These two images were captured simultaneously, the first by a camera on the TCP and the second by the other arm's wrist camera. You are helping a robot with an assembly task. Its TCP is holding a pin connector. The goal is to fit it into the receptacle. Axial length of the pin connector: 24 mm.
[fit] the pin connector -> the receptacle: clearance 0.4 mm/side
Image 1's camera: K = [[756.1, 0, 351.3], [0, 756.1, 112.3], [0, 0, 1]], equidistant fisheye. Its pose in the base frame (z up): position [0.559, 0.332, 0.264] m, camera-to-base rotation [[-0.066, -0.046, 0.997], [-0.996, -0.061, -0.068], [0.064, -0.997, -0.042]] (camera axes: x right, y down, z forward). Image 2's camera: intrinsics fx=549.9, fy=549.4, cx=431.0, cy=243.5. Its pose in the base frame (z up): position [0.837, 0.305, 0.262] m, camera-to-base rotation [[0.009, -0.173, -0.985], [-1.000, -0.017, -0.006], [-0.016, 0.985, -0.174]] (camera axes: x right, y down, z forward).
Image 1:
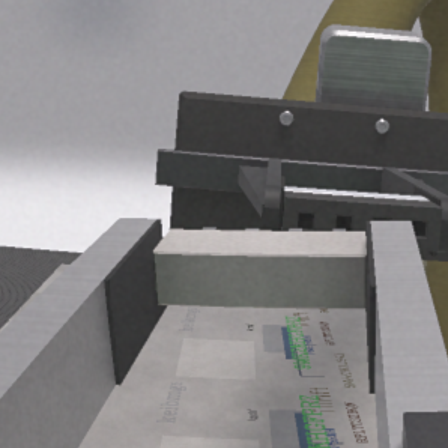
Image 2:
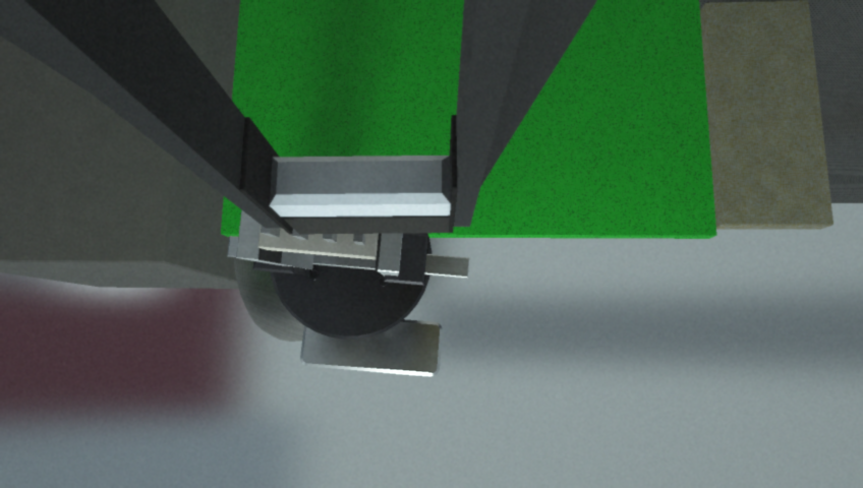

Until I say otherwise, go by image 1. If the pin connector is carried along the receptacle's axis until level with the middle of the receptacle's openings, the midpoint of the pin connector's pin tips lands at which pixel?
(275, 220)

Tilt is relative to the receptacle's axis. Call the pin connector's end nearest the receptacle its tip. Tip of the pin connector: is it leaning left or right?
Right.

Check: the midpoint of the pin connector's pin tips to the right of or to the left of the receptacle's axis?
left

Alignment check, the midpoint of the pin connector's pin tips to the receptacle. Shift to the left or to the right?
right

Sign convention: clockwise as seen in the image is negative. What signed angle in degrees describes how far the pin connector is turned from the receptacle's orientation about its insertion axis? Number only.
5

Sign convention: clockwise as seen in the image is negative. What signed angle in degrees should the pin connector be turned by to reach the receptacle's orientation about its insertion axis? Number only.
-5

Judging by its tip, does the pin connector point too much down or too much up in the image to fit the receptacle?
up

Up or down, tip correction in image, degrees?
Down 8°

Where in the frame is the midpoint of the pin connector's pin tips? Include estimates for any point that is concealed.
(274, 234)

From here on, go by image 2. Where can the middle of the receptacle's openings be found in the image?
(374, 213)

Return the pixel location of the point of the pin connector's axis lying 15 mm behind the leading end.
(319, 237)

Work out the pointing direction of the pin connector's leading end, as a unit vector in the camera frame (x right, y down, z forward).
[0.07, -0.07, -1.00]

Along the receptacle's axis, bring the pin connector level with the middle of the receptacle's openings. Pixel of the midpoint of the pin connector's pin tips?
(293, 212)

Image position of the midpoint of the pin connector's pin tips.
(312, 232)

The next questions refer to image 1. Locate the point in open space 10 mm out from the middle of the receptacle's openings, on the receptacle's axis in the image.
(368, 232)

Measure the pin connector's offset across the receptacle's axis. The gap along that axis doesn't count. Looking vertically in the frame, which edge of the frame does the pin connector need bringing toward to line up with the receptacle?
The bottom edge

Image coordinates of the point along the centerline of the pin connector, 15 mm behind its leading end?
(265, 261)

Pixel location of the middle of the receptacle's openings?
(362, 225)
